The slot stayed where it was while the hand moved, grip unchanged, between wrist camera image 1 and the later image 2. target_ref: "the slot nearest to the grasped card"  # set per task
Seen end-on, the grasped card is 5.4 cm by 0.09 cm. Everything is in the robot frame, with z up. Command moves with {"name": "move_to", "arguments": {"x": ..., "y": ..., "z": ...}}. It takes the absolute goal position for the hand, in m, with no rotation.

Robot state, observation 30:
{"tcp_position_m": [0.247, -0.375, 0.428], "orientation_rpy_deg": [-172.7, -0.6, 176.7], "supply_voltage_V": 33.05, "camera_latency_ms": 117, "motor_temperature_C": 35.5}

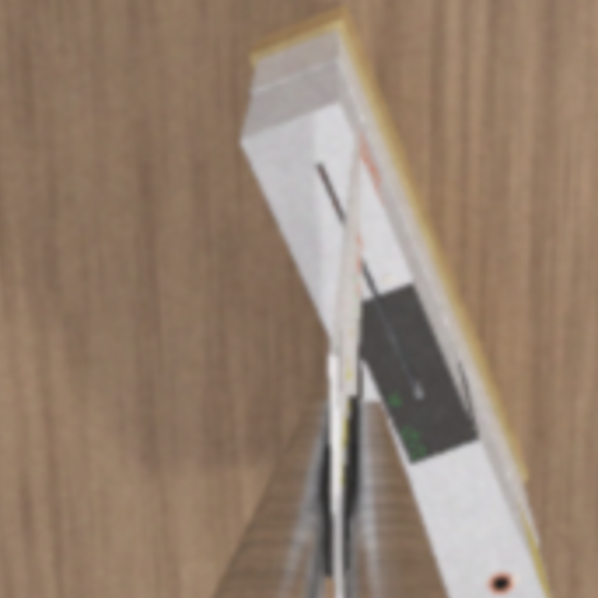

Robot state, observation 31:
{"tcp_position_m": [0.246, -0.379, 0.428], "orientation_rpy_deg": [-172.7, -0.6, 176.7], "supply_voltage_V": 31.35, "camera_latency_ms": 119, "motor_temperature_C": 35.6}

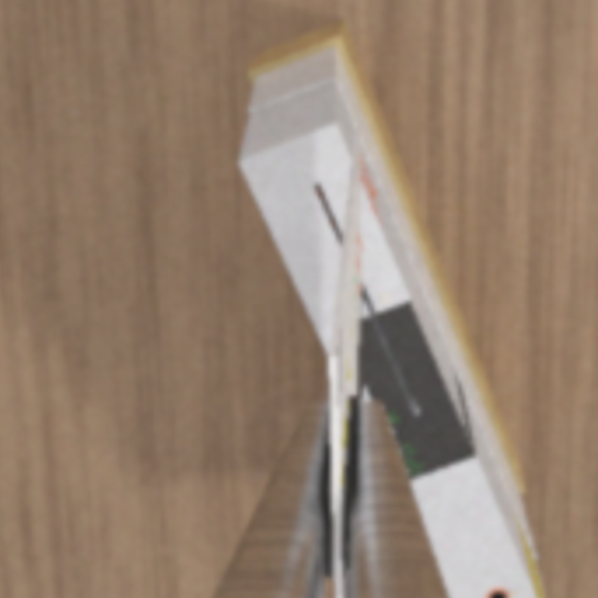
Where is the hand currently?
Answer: [0.246, -0.379, 0.428]
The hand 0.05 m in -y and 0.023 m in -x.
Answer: {"name": "move_to", "arguments": {"x": 0.223, "y": -0.429, "z": 0.428}}
